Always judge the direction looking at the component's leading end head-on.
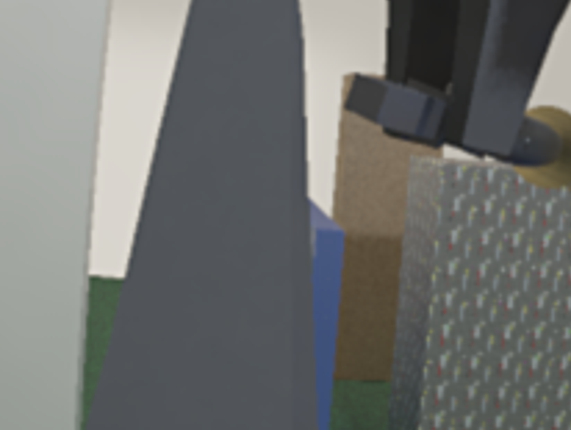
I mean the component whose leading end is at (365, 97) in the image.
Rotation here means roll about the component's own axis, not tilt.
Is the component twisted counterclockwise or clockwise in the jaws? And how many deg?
11 deg clockwise
